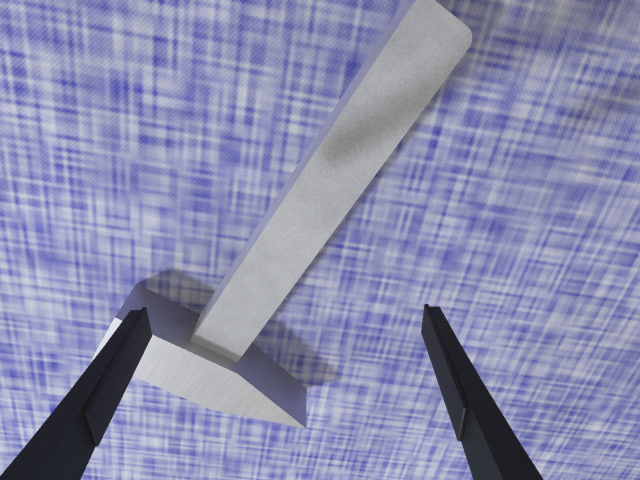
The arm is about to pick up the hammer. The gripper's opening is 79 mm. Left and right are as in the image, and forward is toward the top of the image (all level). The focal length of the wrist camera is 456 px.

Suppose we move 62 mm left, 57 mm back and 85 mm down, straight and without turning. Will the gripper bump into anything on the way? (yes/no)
yes

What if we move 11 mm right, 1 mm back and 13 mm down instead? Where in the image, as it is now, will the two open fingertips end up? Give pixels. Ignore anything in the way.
[198, 299] and [448, 296]
